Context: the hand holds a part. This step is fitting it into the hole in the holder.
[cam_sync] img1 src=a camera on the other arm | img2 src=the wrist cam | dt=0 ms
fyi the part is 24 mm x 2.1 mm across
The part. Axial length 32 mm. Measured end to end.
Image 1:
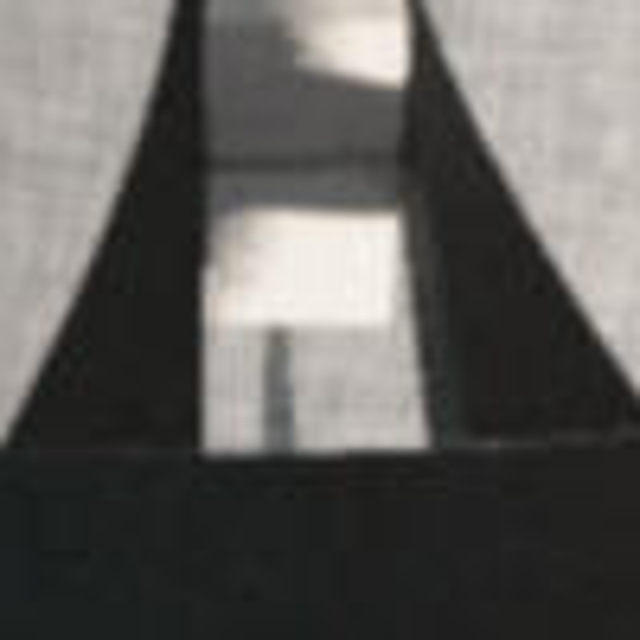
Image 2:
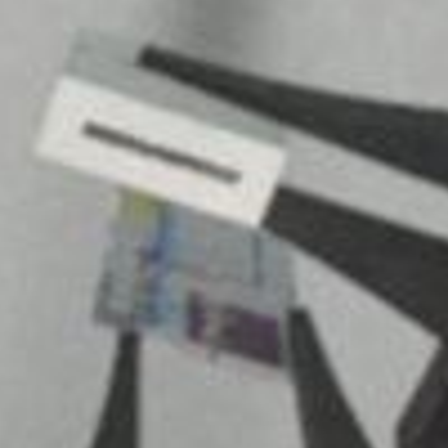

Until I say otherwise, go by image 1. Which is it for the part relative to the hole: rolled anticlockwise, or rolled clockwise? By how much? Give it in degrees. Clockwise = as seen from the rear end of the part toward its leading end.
Clockwise, 2°
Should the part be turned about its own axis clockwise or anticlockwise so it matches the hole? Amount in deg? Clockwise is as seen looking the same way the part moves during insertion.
Anticlockwise, 2°
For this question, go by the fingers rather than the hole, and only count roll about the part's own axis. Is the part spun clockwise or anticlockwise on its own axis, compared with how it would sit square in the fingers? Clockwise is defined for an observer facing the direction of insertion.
Clockwise
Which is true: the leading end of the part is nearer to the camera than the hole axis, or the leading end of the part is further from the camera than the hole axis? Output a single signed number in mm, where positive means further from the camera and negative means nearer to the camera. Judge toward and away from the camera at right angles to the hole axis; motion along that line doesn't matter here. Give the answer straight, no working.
-6.8
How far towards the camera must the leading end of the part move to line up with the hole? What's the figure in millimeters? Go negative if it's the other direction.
-6.8
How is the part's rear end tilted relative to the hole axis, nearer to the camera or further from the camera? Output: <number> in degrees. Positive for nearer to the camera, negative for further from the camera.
0
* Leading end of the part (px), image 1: (283, 402)
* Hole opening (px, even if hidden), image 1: (291, 186)
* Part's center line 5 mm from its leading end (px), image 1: (282, 444)
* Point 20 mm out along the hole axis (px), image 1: (285, 368)
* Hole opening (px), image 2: (161, 153)
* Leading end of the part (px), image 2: (203, 219)
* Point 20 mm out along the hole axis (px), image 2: (153, 213)
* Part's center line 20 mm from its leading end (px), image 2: (200, 295)
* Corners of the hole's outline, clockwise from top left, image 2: (84, 119), (242, 171), (236, 185), (79, 133)
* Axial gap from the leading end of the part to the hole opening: 17.8 mm
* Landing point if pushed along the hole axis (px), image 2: (205, 165)
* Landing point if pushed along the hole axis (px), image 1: (288, 237)
